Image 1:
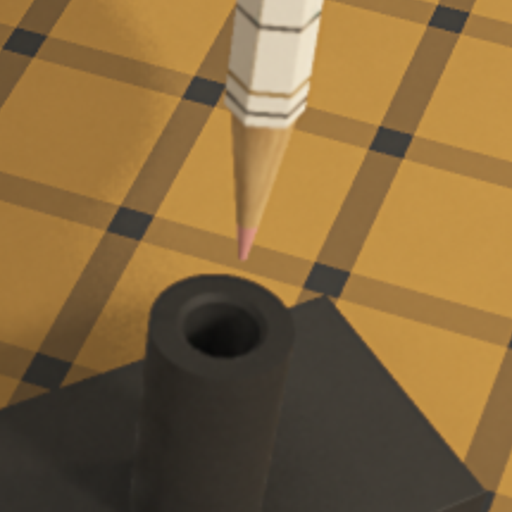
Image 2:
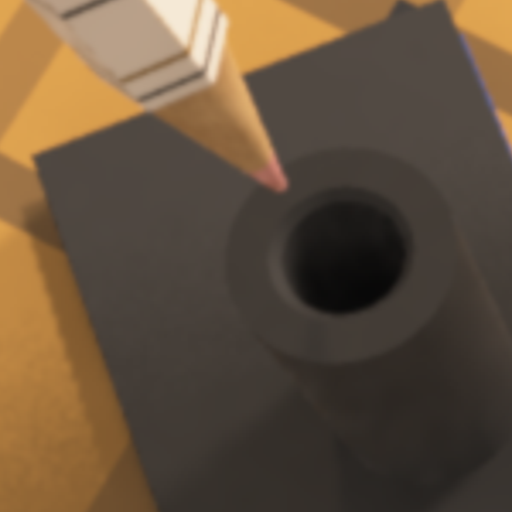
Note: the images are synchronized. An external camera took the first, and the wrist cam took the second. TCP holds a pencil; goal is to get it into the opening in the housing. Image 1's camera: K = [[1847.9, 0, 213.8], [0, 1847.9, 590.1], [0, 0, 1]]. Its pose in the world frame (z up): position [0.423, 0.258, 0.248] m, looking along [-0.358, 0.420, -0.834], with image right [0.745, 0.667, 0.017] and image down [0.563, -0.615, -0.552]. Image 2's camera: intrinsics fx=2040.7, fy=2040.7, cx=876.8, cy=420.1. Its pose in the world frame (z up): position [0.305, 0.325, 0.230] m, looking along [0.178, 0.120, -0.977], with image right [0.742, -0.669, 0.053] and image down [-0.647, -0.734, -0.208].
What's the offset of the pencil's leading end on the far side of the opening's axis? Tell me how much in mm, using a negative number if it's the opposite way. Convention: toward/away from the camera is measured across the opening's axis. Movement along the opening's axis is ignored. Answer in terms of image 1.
3.3

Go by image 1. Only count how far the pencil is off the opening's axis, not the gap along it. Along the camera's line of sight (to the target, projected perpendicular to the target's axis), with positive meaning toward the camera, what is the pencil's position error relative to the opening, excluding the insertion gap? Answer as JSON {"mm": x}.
{"mm": -3.3}

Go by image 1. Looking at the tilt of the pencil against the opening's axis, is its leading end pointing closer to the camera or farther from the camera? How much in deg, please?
Closer, 5°

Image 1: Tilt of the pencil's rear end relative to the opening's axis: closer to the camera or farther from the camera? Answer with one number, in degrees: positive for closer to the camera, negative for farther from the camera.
-5

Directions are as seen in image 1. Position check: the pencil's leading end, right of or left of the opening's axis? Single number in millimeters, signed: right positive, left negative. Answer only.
1.4
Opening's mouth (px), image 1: (222, 325)
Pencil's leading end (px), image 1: (242, 257)
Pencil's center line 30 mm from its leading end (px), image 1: (270, 65)
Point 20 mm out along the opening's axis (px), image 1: (238, 217)
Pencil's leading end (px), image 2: (279, 186)
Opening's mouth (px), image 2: (341, 253)
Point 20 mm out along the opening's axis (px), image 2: (280, 158)
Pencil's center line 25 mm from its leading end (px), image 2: (157, 42)
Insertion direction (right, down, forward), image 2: [-0.01, 0.30, 0.95]
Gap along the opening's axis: 10.0 mm
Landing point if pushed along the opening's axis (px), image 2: (310, 231)
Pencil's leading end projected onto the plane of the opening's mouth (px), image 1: (234, 310)
